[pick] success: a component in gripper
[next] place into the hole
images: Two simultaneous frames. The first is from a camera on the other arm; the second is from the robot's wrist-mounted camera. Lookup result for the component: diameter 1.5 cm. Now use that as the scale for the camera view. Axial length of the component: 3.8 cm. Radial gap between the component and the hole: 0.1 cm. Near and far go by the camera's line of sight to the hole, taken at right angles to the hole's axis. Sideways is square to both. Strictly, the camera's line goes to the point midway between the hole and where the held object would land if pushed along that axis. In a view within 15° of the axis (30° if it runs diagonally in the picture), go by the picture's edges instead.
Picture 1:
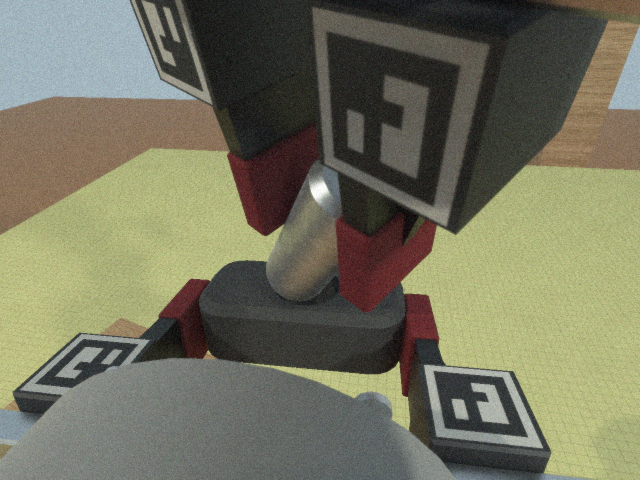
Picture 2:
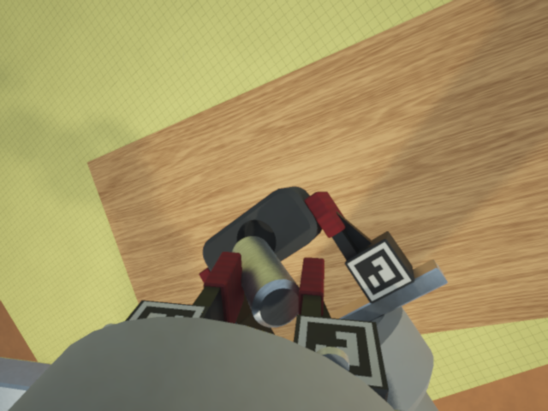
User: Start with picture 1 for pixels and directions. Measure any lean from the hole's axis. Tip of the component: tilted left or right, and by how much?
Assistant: Left by 17°
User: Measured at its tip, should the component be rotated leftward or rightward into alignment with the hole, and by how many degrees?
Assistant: Rightward, 17°
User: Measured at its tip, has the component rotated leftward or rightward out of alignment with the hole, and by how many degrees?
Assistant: Leftward, 17°
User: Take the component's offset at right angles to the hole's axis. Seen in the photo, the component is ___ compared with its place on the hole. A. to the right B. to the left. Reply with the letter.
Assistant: B
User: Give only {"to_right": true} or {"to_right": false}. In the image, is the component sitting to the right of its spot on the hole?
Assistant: {"to_right": false}
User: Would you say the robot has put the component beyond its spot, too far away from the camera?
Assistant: No
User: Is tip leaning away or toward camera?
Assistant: away
